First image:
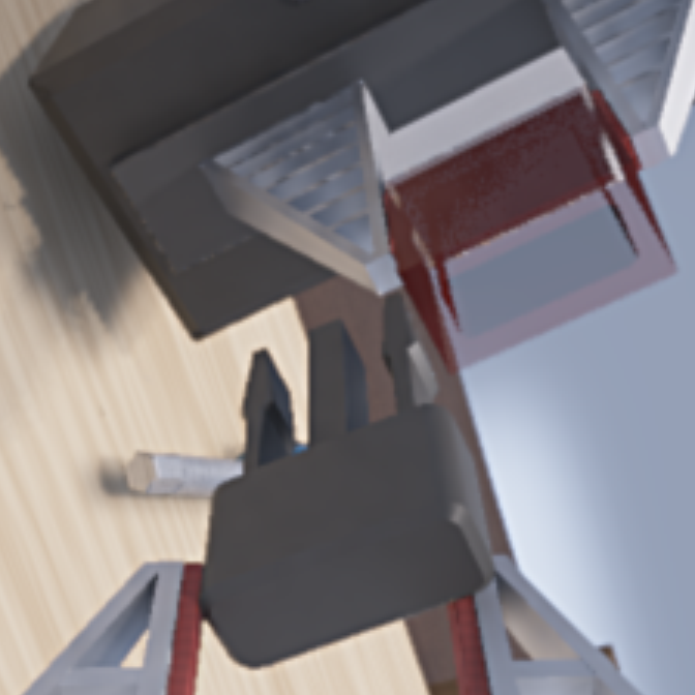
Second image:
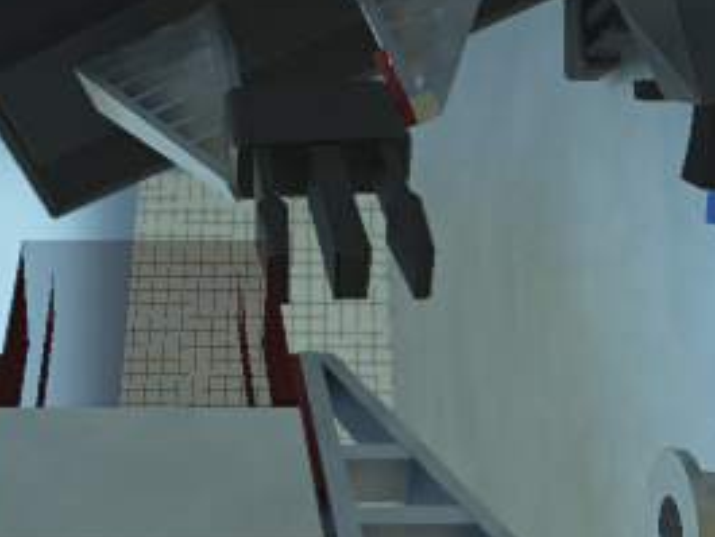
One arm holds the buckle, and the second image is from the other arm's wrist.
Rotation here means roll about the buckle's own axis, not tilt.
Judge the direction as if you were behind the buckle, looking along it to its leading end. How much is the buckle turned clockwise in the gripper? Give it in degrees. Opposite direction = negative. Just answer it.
-24
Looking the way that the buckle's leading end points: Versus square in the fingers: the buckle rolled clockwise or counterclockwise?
Counterclockwise
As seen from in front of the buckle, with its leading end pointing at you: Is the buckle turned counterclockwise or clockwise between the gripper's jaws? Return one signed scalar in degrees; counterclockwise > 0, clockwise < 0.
-24
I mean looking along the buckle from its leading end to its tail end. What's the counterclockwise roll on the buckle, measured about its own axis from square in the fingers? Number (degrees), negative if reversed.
-24
